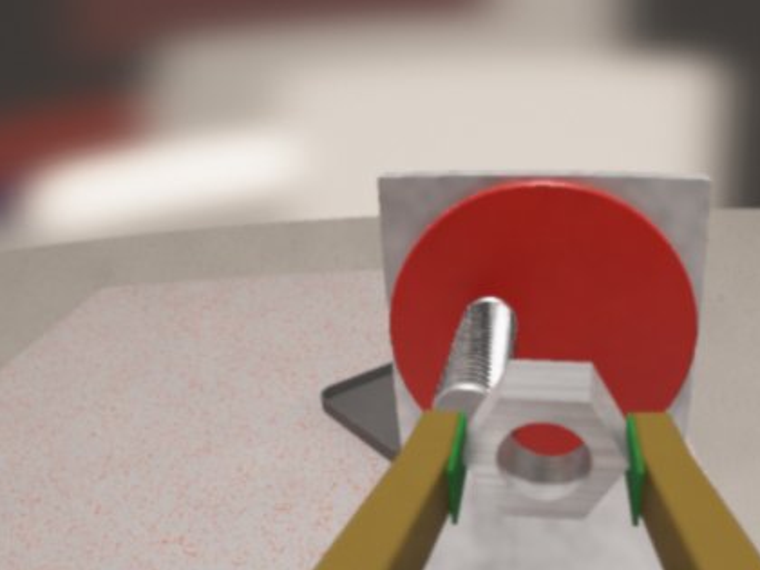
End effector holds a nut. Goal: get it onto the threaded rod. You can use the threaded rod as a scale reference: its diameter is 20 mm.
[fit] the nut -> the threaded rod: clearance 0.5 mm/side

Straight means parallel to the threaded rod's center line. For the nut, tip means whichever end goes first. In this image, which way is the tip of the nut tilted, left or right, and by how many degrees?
Right, 3 degrees
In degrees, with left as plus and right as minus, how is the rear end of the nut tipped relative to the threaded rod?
+3°
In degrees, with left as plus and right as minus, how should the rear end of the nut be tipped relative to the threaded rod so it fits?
-3°
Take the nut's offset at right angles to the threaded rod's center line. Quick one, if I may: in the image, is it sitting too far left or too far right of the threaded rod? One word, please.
right
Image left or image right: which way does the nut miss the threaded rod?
Image right
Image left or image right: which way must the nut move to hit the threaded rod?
Image left
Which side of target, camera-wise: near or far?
Near.
